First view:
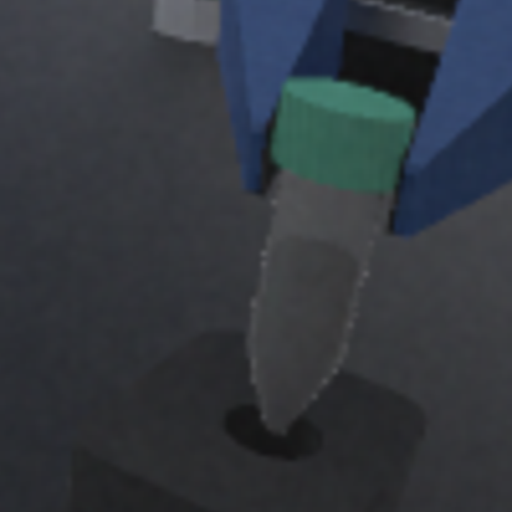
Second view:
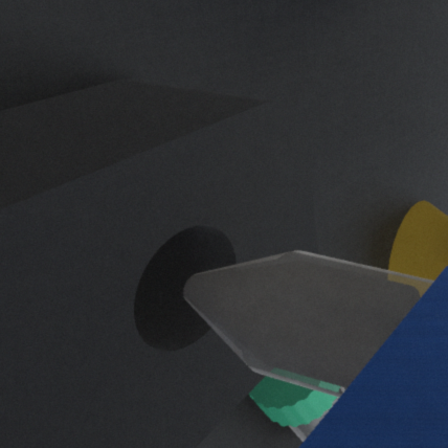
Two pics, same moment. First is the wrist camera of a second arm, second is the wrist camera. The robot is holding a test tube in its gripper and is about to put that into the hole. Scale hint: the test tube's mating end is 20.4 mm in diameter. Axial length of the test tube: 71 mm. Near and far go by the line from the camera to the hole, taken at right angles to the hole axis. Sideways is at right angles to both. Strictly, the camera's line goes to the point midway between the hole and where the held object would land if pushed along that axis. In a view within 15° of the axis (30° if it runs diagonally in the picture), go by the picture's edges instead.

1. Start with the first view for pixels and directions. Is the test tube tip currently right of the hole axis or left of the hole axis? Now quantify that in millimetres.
0 mm
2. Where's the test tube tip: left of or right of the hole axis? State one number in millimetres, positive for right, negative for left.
0
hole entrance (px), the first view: (273, 430)
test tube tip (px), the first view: (274, 426)
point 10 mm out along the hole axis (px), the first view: (283, 389)
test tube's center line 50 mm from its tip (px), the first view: (328, 202)
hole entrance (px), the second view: (190, 287)
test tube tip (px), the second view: (195, 287)
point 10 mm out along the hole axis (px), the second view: (237, 299)
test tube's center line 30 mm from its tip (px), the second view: (346, 327)
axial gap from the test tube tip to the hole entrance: 1 mm
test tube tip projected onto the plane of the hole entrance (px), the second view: (190, 286)
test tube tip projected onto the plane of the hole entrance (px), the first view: (273, 431)
